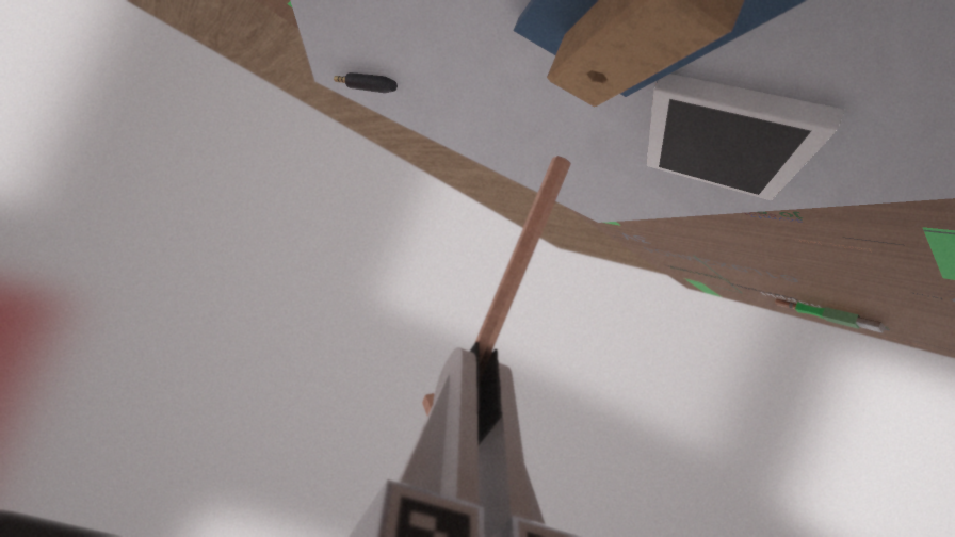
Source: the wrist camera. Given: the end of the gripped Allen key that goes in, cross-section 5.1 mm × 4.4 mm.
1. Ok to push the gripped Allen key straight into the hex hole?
Yes. It's lined up and straight, so push it straight in.
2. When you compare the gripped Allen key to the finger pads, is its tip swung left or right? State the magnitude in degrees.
0.0 degrees
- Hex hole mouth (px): (596, 77)
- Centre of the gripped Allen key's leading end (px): (562, 159)
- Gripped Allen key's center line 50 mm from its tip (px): (486, 340)
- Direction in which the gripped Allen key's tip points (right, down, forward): [0.39, -0.92, 0.04]
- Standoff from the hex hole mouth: 23.2 mm
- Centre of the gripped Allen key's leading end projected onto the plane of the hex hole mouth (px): (596, 77)
